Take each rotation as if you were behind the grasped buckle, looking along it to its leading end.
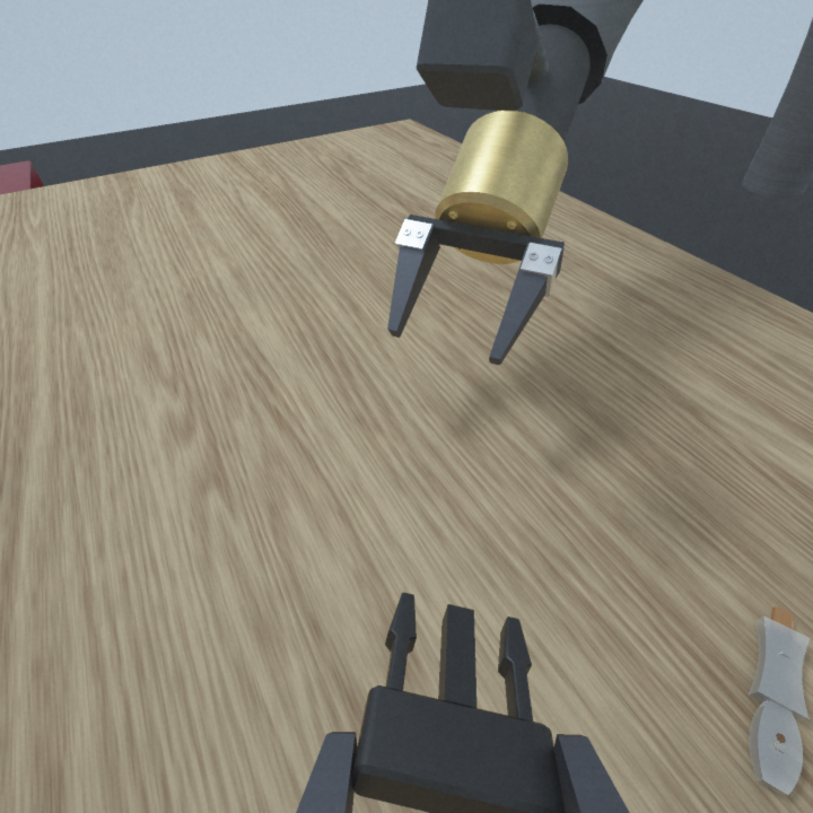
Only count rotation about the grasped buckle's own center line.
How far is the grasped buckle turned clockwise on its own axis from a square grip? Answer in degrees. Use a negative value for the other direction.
12

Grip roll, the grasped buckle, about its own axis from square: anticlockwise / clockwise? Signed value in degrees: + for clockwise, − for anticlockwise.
12
